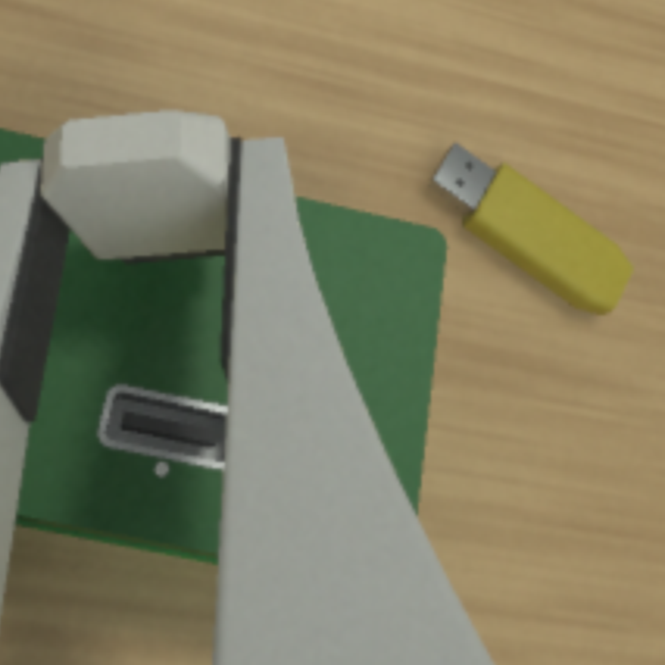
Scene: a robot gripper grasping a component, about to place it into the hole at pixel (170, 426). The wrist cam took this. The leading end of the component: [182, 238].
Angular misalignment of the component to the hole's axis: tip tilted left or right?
right
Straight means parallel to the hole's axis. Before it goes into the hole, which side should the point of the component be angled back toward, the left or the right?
It should be angled back toward the left.
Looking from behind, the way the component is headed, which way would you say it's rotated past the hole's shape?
Counterclockwise.
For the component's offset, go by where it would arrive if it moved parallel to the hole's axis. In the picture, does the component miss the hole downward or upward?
It misses upward in the picture.
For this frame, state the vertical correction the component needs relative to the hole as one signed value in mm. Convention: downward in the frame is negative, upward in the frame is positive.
-28 mm
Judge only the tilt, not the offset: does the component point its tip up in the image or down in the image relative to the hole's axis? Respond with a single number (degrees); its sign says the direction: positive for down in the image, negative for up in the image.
3
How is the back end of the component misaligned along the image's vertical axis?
Tilted up
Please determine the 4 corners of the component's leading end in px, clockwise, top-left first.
[124, 222], [241, 212], [242, 254], [122, 264]
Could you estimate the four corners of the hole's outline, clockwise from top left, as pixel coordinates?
[115, 390], [235, 415], [226, 463], [103, 438]
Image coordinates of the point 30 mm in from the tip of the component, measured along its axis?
[134, 160]
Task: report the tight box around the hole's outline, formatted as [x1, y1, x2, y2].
[103, 390, 235, 463]
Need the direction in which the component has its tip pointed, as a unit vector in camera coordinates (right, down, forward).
[0.13, 0.43, 0.89]
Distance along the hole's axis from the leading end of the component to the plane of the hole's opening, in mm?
Unclear from nearly end-on: roughly 0 to 17 mm. A side view would help.
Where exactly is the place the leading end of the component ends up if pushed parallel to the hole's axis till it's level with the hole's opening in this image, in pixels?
[177, 256]
